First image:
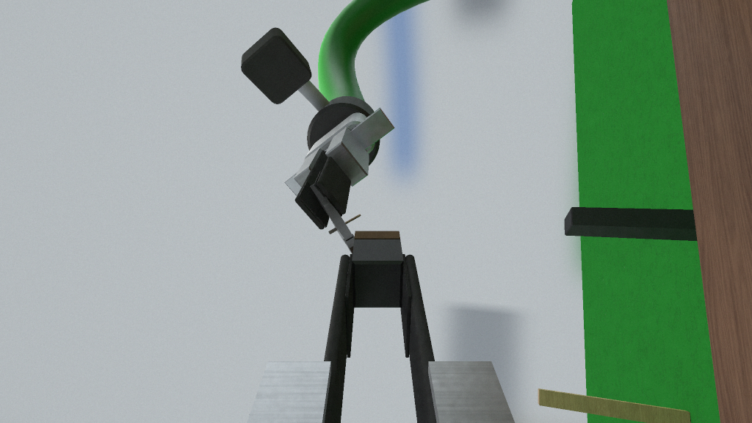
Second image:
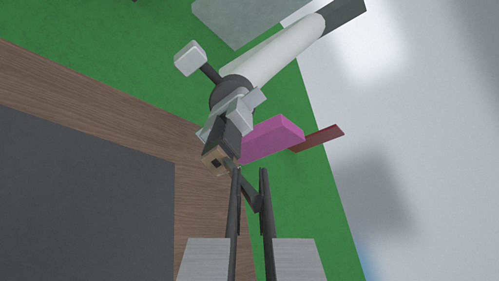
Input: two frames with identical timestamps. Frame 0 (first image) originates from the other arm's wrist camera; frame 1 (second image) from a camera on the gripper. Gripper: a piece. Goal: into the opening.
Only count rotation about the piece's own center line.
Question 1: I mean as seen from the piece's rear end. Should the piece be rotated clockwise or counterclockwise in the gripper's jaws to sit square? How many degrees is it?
clockwise, 15 degrees
